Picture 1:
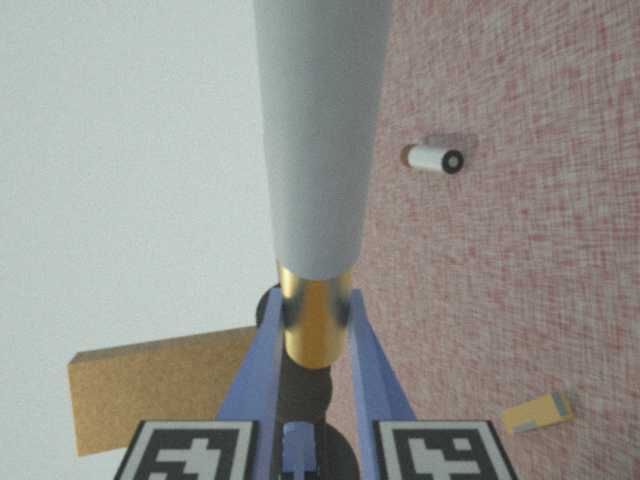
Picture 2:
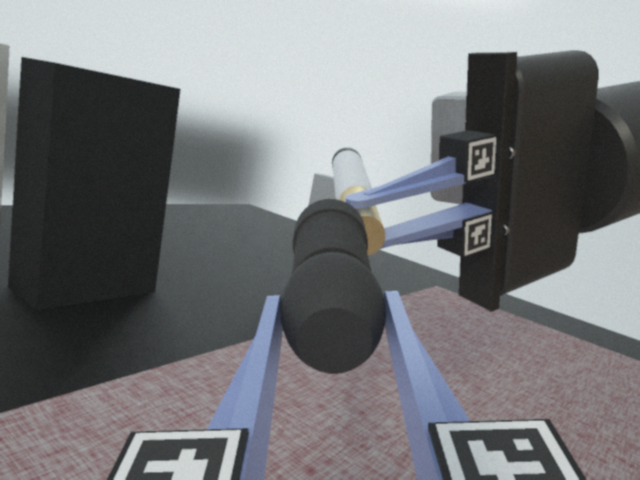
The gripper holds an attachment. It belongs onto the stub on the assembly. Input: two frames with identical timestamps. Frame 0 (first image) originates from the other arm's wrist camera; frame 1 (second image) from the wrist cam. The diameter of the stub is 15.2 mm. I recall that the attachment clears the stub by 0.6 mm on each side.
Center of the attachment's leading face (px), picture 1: (298, 313)
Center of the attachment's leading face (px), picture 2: (329, 232)
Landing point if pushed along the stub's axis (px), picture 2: (329, 225)

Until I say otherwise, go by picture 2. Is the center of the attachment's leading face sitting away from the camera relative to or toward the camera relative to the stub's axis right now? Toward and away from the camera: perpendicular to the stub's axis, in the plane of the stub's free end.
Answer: Toward

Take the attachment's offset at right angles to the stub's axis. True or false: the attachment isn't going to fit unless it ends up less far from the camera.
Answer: False
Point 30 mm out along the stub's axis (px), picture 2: (372, 270)
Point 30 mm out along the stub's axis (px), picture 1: (314, 387)
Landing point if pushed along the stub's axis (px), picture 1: (297, 300)
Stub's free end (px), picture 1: (315, 340)

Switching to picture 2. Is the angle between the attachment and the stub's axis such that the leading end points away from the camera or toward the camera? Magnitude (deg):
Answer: Away, 1°
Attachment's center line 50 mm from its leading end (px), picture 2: (332, 299)
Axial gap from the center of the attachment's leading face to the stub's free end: 7.3 mm
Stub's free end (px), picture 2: (364, 236)

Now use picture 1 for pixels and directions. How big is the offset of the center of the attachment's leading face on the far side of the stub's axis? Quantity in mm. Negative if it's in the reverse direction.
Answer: +12.1

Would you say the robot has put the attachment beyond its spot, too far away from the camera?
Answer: Yes

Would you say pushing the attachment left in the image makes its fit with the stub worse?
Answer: Yes

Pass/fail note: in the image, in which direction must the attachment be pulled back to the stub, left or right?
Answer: Right
